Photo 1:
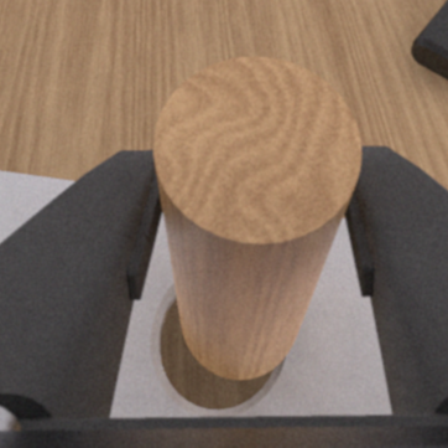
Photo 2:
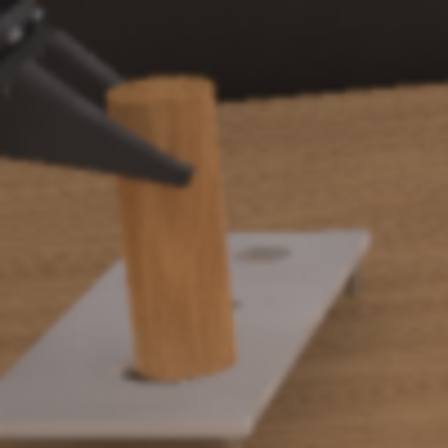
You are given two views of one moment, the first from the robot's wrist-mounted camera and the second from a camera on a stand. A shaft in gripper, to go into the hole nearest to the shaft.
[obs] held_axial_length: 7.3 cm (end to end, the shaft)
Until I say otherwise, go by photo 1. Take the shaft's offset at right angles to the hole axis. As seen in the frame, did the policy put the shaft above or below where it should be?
Above
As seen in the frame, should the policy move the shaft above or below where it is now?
Below
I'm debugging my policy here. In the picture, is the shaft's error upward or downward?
Upward
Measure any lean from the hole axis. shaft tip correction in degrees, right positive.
2.8
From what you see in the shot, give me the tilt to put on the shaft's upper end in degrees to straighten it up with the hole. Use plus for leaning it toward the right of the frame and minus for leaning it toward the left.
-2.8°
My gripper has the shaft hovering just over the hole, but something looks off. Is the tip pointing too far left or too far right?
Too far left.
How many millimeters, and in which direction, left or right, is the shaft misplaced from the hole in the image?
4.6 mm, right
